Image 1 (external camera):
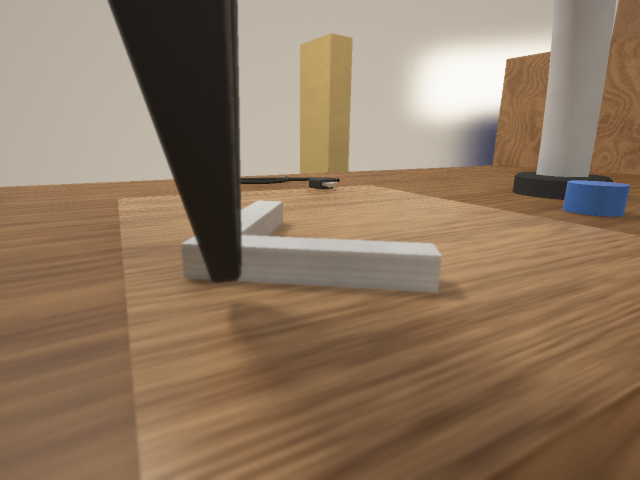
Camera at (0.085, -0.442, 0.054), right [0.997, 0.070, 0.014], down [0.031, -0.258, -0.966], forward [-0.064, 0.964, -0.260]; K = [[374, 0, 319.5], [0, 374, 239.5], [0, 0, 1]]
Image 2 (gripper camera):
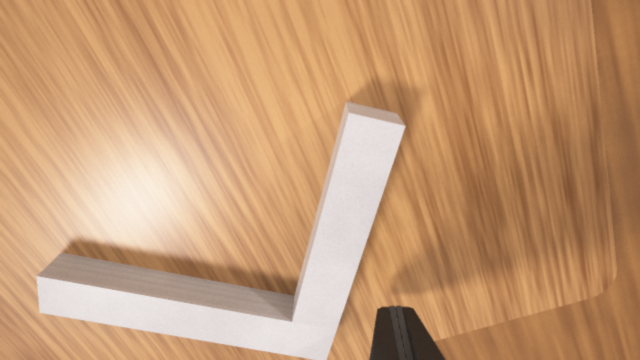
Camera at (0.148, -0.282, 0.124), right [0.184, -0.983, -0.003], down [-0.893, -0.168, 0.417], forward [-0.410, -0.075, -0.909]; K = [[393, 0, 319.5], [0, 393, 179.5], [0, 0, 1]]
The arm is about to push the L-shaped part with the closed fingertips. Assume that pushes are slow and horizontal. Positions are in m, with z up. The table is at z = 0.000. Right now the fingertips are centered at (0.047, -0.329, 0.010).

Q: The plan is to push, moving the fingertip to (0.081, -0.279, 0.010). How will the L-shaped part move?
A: It slides, and turns counterclockwise by about 30° (seen from above).

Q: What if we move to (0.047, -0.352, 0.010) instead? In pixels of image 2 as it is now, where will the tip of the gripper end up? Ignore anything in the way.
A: (453, 321)
